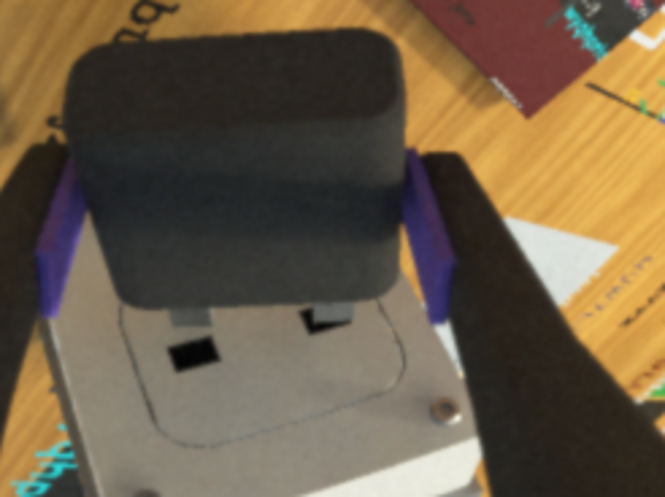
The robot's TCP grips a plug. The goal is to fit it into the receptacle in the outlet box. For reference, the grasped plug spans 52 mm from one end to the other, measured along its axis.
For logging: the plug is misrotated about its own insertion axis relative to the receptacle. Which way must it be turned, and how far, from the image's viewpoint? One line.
counterclockwise 20 degrees
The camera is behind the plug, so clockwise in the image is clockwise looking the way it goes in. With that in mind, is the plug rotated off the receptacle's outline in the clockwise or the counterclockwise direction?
It's rotated off in the clockwise direction.
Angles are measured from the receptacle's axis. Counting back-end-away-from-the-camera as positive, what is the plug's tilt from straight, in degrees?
-3 degrees
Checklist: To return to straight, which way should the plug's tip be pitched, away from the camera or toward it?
The tip should be pitched 3° toward the camera.
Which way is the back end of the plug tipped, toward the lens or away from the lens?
Toward the lens
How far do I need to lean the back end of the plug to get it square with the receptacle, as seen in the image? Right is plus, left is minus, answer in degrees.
6°
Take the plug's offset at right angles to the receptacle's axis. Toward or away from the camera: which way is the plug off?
Away from the camera
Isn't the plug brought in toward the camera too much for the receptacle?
No
